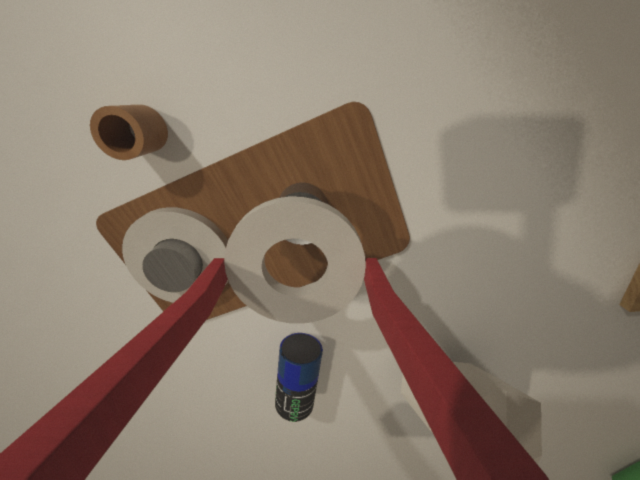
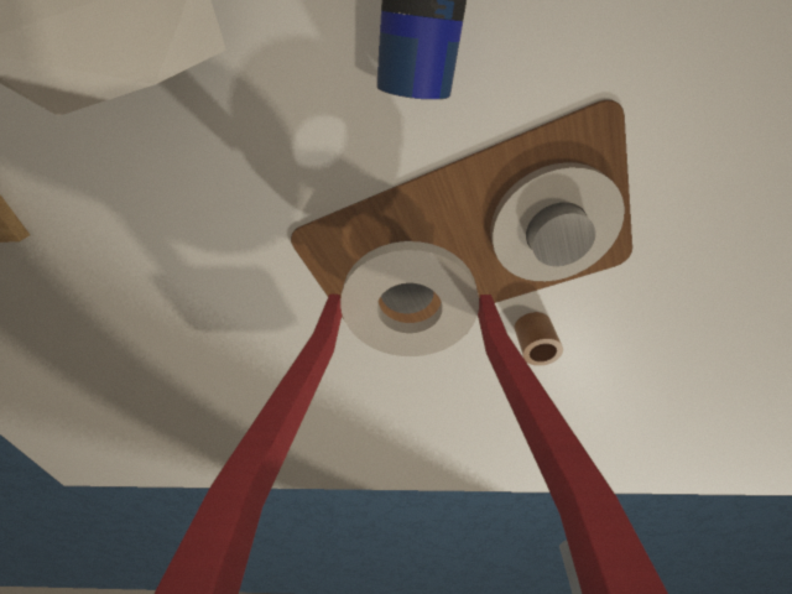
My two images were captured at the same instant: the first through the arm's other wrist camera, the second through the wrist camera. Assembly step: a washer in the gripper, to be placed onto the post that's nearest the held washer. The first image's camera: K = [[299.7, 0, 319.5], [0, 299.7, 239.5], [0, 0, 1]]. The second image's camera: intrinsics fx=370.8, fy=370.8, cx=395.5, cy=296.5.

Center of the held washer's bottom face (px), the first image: (296, 260)
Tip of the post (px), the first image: (301, 219)
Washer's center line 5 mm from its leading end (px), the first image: (295, 266)
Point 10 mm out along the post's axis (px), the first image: (299, 227)
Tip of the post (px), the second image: (407, 293)
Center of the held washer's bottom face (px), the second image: (409, 299)
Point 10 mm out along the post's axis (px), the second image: (407, 306)
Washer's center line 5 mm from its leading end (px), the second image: (409, 307)
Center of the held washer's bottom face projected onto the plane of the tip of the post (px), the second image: (409, 274)
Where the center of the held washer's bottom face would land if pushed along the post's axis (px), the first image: (299, 241)
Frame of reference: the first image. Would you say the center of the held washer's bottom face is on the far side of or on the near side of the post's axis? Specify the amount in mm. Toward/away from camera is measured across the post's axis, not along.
11 mm to the far side
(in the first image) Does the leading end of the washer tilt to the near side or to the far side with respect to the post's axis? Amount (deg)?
0.1° to the far side
